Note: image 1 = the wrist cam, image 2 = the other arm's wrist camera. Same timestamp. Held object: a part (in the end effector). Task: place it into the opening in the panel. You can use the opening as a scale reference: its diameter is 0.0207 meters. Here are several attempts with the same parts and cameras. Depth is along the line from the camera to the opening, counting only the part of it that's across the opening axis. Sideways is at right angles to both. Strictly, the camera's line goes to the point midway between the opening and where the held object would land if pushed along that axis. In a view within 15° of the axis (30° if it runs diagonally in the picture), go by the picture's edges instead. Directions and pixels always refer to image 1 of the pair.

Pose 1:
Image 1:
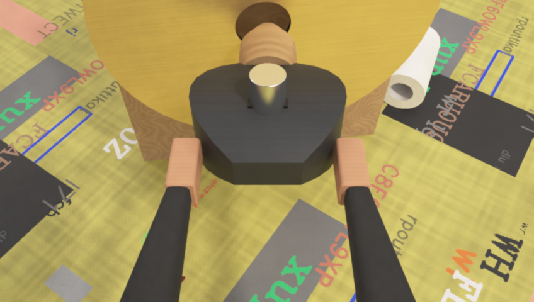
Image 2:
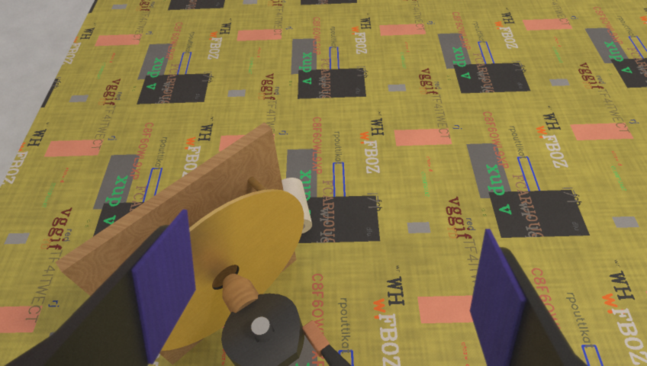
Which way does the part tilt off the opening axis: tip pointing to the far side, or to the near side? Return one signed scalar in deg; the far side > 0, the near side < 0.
8
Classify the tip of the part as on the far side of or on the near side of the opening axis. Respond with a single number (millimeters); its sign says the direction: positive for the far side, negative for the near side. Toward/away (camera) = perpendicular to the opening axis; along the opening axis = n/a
3.4
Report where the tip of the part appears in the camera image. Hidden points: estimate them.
(267,34)
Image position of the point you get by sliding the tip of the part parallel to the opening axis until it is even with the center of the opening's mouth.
(267,31)

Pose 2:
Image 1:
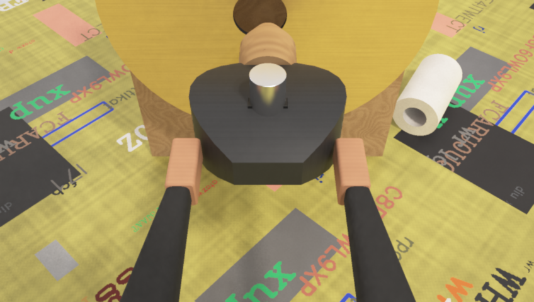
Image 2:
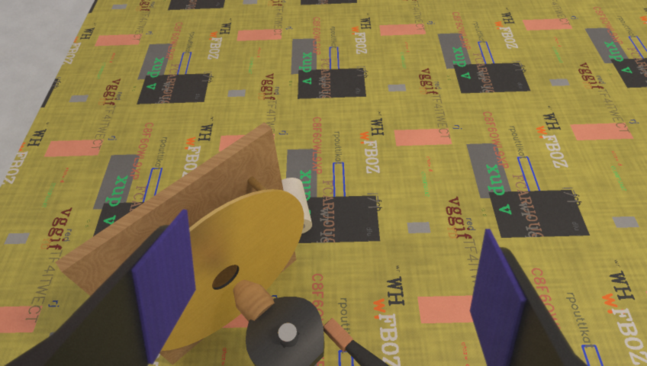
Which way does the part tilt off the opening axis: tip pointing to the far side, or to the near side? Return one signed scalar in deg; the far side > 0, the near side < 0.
0
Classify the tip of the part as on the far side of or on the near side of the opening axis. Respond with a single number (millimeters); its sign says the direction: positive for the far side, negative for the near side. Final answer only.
1.5
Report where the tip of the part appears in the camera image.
(267,34)
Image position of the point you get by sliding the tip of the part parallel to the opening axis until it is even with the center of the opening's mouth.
(267,19)

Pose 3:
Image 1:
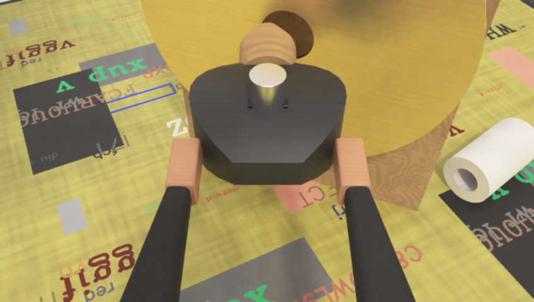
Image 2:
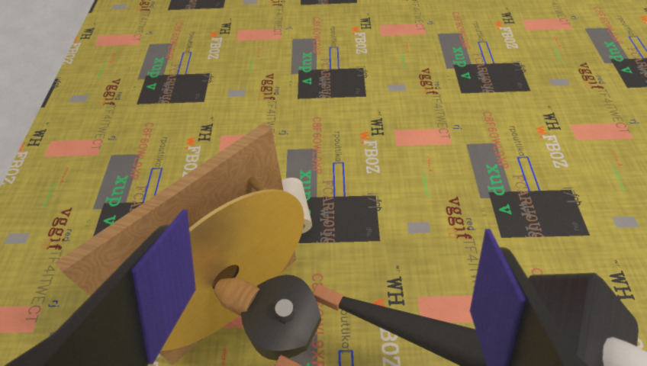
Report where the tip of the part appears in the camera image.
(267,34)
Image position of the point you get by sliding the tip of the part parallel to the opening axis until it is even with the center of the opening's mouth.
(269,31)

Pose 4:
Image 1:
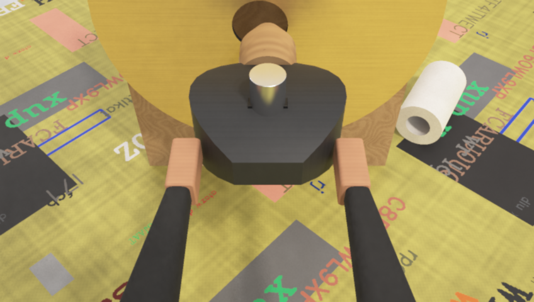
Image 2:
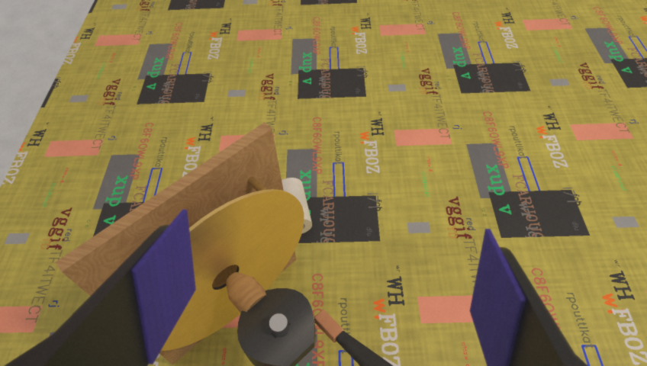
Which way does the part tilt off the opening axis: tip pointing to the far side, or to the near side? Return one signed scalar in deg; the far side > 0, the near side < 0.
0
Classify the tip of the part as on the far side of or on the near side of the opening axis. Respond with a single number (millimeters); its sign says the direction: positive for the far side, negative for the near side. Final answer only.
2.2
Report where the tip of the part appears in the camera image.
(267,34)
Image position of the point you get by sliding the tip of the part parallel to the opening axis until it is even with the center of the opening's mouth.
(267,30)

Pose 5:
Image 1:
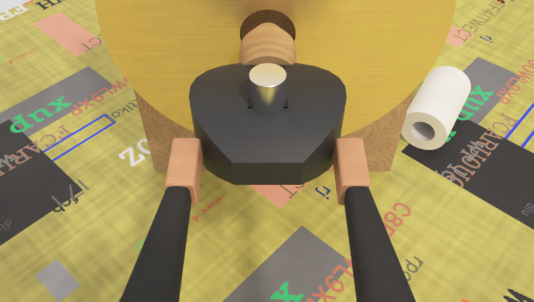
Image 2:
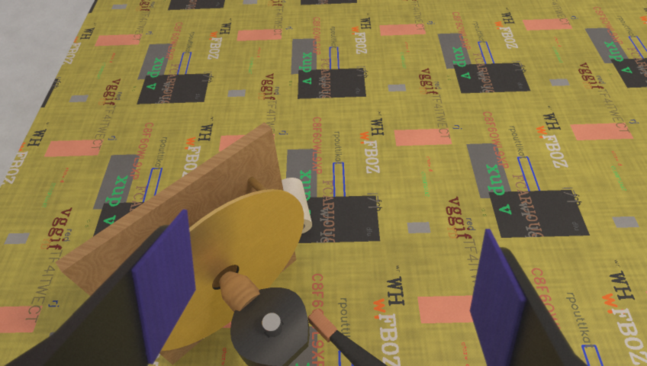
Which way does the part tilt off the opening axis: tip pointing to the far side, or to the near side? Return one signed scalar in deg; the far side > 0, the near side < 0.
0
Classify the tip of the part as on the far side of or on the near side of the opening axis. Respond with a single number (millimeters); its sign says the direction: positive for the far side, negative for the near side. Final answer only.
0.0
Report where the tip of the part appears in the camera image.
(267,34)
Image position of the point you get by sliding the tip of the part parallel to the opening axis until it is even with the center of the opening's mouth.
(267,34)

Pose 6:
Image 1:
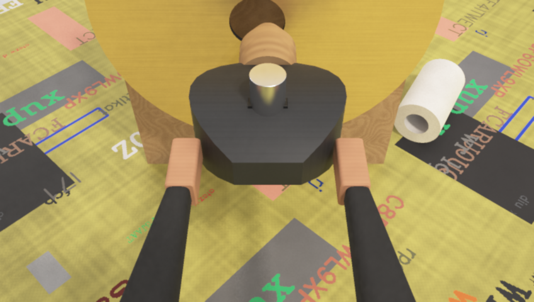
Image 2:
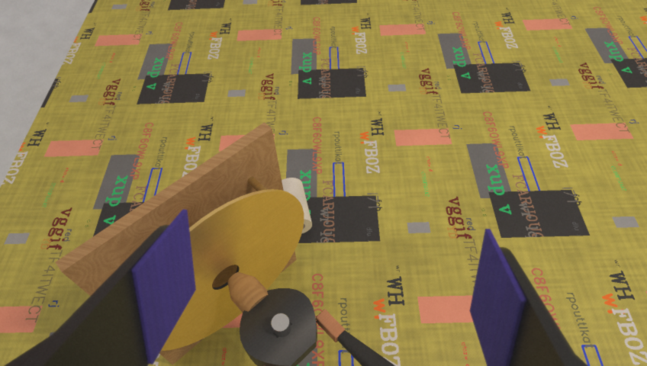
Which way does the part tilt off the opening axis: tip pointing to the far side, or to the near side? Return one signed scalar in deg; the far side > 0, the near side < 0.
0
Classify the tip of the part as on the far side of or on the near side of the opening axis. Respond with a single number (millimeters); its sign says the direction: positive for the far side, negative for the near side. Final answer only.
3.4
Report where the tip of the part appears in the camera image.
(267,34)
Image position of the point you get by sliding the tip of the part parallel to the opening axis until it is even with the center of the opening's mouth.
(267,30)
